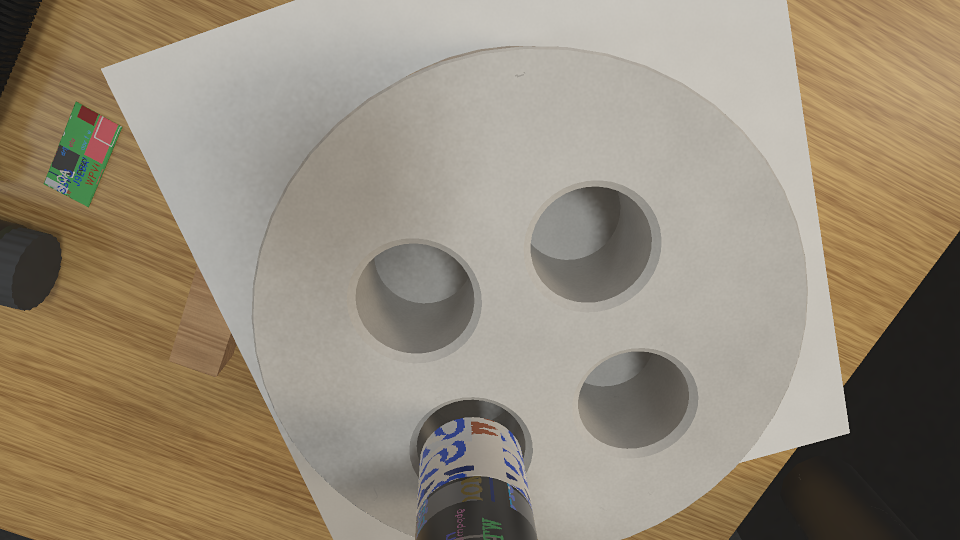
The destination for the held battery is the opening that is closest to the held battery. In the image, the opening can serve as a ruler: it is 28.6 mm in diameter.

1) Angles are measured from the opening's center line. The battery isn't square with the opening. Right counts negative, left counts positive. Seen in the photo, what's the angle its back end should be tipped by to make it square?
2°
